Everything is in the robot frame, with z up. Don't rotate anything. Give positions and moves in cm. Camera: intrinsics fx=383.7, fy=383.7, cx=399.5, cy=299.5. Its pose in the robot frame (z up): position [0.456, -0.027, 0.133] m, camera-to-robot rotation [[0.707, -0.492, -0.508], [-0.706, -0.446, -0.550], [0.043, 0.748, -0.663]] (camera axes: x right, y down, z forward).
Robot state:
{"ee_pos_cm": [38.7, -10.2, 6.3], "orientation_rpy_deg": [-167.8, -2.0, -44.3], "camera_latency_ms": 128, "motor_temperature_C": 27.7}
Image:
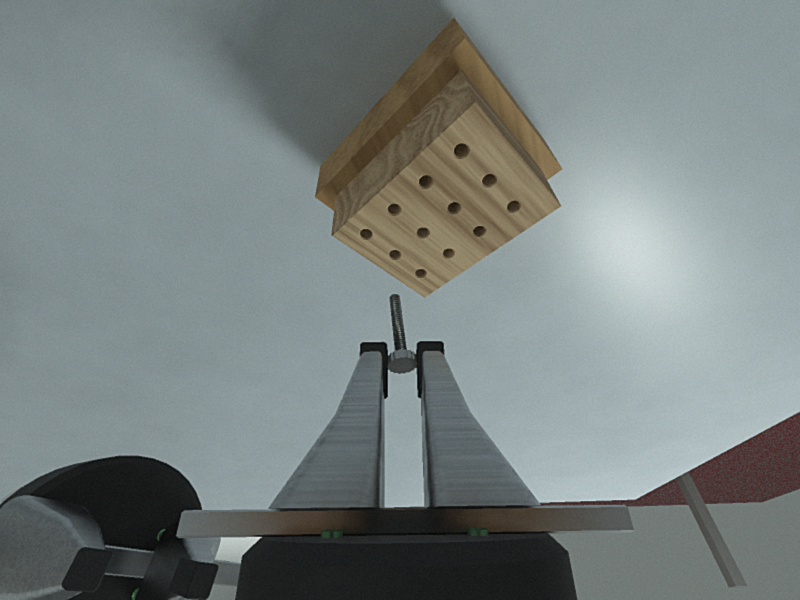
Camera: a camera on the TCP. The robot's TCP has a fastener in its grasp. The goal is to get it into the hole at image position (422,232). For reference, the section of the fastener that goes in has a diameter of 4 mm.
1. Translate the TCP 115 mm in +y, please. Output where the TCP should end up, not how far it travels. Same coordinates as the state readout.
[38.7, 1.3, 6.3]
